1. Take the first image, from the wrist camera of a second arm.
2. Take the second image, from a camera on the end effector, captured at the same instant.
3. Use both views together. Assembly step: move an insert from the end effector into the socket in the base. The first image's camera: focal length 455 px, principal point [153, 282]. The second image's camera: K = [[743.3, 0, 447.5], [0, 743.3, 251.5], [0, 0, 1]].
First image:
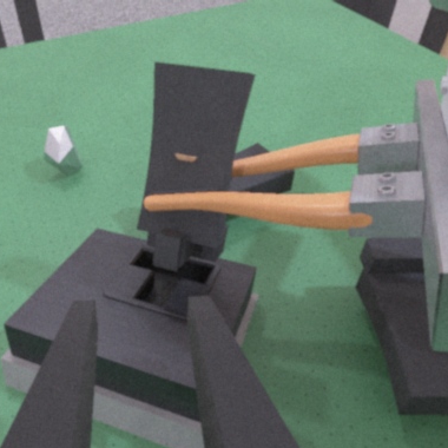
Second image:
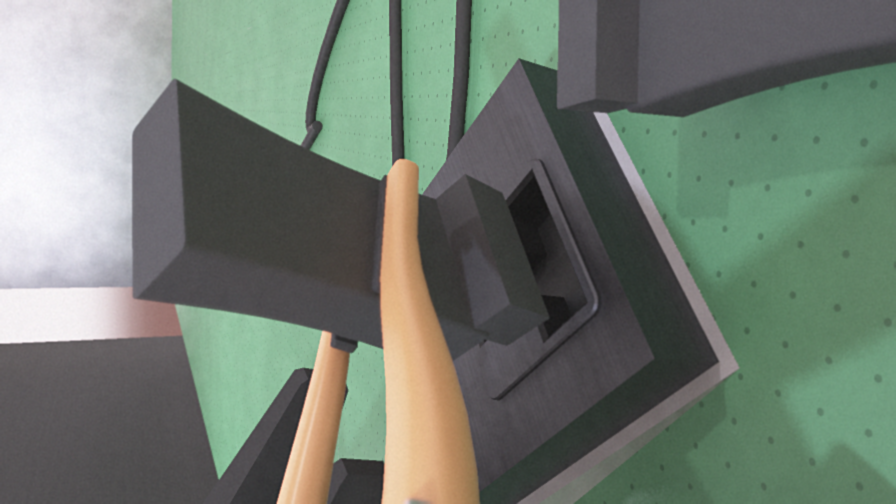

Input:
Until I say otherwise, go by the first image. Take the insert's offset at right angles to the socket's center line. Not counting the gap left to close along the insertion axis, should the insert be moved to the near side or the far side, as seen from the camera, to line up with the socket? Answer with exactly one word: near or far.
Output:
far
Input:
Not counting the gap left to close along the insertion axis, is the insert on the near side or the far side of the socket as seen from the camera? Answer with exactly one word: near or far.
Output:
near
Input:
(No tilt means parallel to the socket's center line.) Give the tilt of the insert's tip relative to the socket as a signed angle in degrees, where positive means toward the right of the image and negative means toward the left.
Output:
-5°
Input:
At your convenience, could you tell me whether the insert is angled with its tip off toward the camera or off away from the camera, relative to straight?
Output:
Toward
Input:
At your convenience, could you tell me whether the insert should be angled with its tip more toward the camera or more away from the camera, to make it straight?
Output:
Away
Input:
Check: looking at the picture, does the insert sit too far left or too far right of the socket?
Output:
Too far right
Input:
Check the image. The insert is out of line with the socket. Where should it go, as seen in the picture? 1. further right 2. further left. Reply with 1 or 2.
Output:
2
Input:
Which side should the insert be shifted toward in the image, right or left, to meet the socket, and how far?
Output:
Left, 4.6 mm
